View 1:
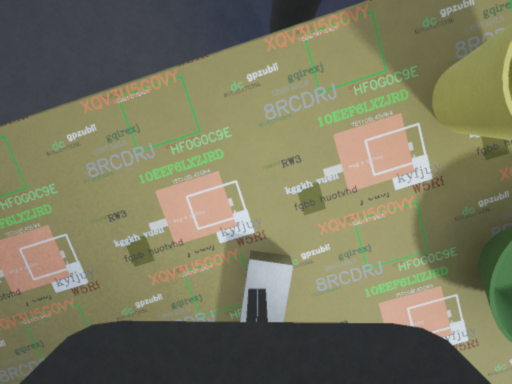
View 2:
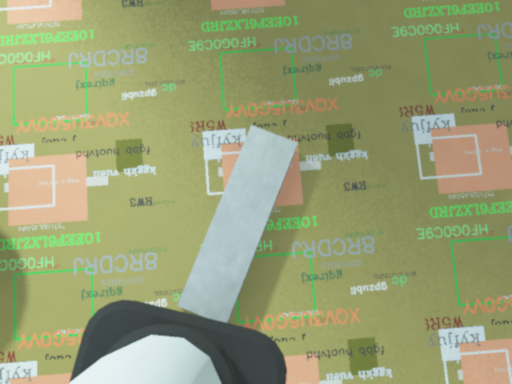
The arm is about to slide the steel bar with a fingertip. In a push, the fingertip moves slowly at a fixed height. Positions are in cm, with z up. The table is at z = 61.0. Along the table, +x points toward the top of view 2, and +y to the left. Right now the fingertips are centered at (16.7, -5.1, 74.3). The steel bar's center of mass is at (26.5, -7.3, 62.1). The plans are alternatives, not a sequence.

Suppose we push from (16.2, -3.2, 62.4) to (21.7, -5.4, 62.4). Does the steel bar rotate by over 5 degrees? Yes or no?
No

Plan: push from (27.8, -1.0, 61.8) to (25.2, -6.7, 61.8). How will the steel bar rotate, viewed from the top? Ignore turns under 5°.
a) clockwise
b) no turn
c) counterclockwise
c

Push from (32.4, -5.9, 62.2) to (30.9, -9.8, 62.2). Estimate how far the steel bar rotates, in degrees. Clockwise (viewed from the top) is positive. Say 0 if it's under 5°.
20

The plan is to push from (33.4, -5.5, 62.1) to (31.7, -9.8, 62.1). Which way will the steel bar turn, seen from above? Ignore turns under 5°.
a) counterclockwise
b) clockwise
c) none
b

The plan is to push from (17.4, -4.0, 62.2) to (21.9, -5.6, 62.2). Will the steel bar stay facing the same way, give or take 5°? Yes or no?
Yes

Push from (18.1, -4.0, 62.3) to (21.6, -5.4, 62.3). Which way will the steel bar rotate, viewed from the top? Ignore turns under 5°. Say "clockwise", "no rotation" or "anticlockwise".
no rotation

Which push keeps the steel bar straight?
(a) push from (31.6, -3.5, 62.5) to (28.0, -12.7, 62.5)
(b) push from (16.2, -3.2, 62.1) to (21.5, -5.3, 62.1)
(b)

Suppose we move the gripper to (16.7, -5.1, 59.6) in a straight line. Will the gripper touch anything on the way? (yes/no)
yes

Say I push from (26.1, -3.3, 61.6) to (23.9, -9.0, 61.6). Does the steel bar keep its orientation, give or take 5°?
No.

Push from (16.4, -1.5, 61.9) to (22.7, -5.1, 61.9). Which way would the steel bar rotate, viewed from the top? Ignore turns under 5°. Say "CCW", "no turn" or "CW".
no turn

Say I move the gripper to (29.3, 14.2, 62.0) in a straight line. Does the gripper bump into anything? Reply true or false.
true

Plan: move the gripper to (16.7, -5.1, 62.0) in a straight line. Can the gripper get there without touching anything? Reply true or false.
true

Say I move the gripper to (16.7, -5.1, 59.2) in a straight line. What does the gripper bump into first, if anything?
The table
